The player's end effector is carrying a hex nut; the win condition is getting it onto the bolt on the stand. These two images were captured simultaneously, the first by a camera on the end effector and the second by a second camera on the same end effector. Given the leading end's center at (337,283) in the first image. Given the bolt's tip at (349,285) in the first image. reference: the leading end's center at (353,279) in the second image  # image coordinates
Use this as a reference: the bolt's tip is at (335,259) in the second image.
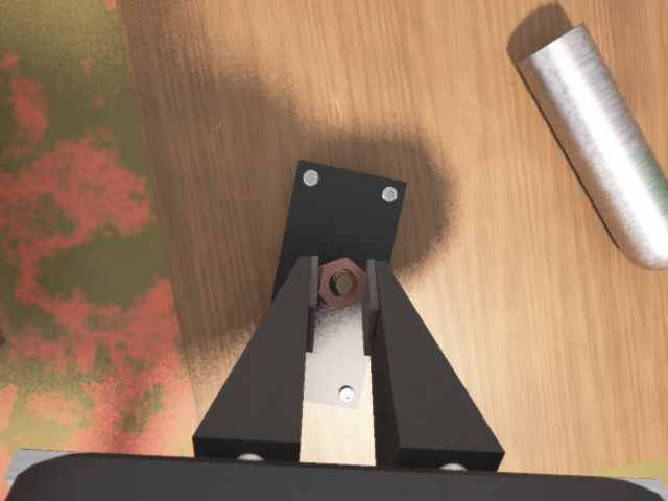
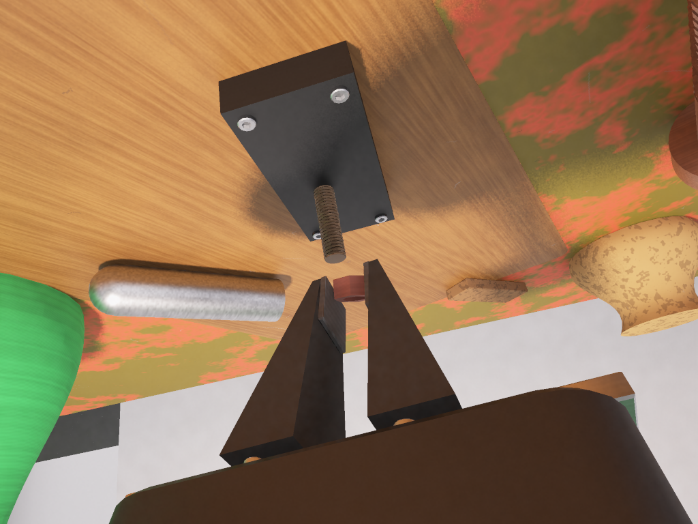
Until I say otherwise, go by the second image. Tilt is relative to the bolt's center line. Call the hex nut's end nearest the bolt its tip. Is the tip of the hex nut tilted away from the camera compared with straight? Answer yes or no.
no
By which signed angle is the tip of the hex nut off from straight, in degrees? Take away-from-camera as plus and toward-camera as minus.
-10.8°
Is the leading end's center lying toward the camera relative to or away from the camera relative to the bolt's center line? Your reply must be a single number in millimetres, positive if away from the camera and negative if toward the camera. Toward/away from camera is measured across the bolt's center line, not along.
0.6
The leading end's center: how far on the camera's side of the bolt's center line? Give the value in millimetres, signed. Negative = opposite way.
-0.6
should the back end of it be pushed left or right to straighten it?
right
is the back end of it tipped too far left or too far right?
left
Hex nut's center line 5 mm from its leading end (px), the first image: (341,283)
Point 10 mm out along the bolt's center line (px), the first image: (353,291)
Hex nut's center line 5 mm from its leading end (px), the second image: (354,293)
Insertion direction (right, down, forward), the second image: [-0.17, -0.89, 0.42]
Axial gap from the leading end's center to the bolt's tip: 8.6 mm
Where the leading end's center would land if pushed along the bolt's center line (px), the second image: (349,257)
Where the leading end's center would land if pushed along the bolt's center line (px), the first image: (335,278)
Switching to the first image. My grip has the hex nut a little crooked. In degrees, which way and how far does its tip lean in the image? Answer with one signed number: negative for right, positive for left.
9.0°
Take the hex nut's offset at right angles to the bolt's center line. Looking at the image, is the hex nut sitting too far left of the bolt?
Yes
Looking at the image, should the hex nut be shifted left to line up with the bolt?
No
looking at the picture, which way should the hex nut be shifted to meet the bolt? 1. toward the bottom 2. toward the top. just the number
1
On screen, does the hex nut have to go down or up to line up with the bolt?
Down
